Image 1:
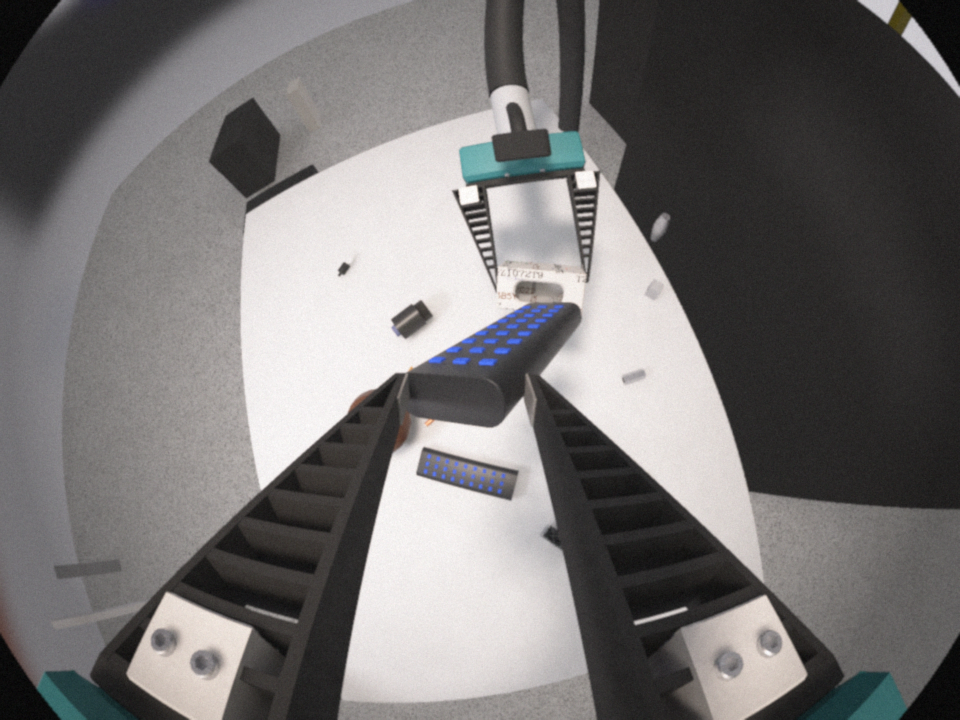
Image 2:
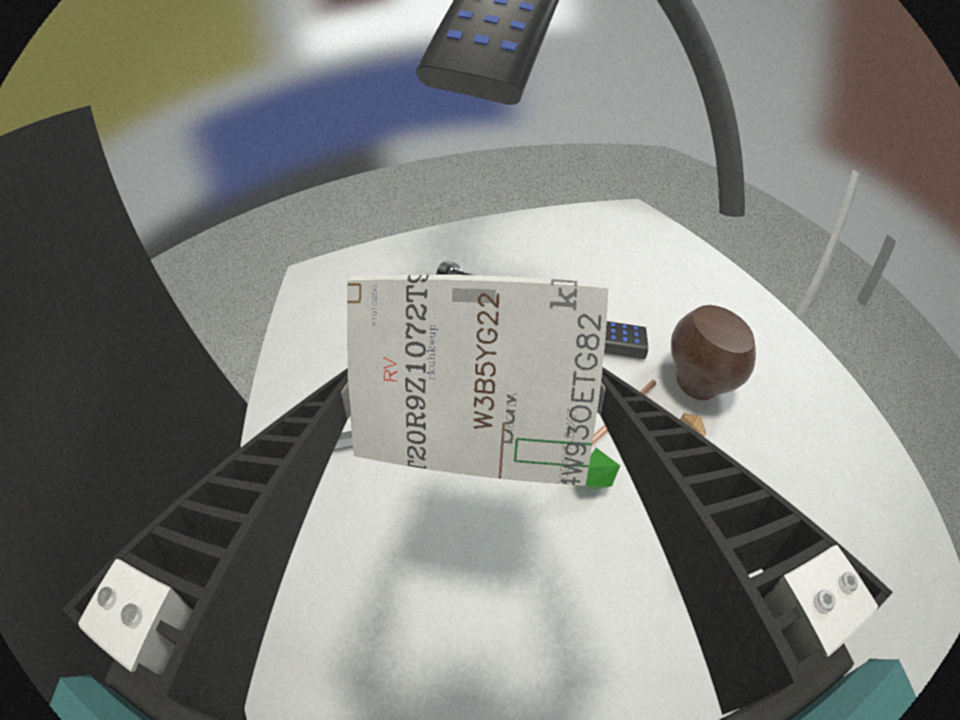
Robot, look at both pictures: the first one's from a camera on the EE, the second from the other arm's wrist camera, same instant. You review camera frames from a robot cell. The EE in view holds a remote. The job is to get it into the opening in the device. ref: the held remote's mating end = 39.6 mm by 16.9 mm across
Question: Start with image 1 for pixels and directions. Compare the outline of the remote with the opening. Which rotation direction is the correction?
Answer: Clockwise

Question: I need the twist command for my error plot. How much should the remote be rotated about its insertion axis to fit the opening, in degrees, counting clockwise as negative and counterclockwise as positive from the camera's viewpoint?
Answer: -10°
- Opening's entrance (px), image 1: (539, 293)

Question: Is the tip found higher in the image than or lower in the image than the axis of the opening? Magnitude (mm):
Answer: Higher, 0.6 mm
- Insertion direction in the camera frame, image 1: [0.18, -0.38, 0.91]

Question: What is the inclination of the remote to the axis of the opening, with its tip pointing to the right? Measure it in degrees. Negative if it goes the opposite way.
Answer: 16

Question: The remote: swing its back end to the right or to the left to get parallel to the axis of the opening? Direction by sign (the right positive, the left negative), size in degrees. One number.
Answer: 16
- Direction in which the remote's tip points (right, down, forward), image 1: [0.44, -0.32, 0.84]
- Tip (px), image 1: (551, 315)

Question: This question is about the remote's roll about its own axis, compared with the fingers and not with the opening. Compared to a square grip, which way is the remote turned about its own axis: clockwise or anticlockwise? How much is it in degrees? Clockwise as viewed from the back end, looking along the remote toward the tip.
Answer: Anticlockwise, 9 degrees
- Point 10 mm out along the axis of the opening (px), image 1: (539, 295)
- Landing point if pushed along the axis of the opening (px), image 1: (549, 293)
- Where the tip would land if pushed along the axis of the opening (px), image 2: (457, 278)
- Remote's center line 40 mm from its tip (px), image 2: (499, 15)
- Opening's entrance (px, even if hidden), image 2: (484, 279)
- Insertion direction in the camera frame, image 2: [-0.04, 0.98, 0.18]
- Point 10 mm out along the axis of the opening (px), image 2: (485, 248)
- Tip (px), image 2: (467, 85)

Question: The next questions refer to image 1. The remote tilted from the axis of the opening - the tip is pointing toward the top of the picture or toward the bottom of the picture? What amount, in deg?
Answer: Down, 1 degree

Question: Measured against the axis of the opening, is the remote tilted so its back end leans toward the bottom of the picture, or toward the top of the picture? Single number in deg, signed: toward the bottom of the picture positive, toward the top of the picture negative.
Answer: -1
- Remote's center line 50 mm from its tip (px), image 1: (525, 336)
